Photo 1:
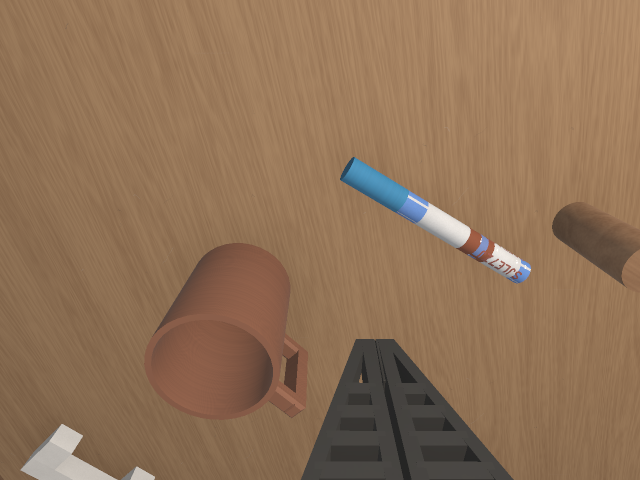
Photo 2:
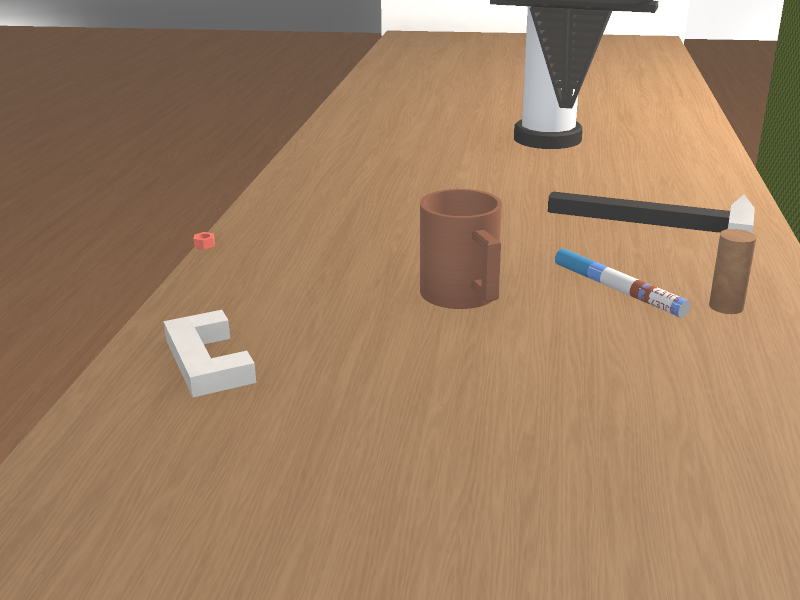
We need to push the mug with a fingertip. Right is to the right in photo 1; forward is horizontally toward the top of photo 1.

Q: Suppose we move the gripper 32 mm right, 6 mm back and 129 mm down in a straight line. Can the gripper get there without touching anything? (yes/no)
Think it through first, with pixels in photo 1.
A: Path of the gripper's tip: [374, 347] to [399, 214]
Height above the table: 155 mm to 26 mm
Nothing is in the way.
Answer: yes
